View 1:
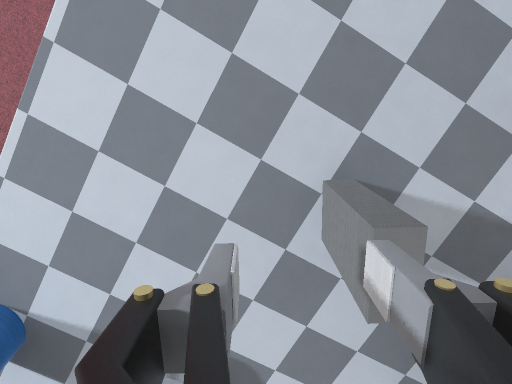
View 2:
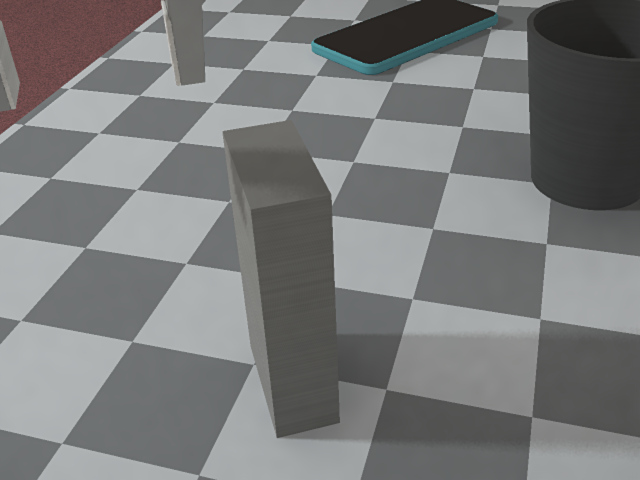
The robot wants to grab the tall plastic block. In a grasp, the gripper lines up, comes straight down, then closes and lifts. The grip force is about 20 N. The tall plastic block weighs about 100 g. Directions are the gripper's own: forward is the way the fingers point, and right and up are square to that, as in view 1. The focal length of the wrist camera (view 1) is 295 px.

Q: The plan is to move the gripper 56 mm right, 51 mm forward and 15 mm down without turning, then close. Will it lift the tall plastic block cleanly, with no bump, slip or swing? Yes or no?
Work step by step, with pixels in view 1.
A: Open fingertips: (346, 243) and (430, 242)
Their height above the table: 73 mm
Way in: clear.
The fingers overlap it by 27 mm from their tips.
Width at the pads: 24 mm
Once gripped, the pads press on it head-on.
Weight: about 100 g
Center of mass: (359, 235), 5 mm horizontally from the middle of where it's gripped
The pads can hold that.
Answer: Yes

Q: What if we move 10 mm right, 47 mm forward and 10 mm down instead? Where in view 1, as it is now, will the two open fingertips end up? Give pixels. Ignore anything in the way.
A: (261, 237) and (348, 236)

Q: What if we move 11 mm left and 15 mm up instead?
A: (205, 229) and (335, 226)
